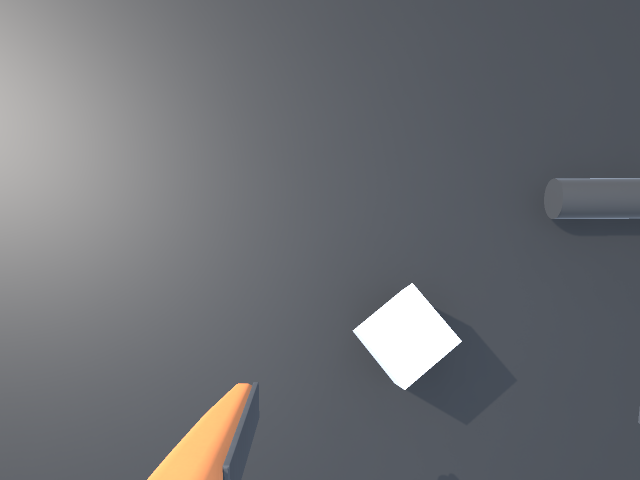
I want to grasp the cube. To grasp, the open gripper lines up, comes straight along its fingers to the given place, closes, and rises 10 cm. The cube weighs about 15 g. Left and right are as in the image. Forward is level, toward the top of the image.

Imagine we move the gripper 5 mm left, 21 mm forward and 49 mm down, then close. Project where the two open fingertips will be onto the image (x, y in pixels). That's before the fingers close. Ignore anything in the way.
[267, 325] and [534, 327]

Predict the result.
It's held firmly, and lifts cleanly.
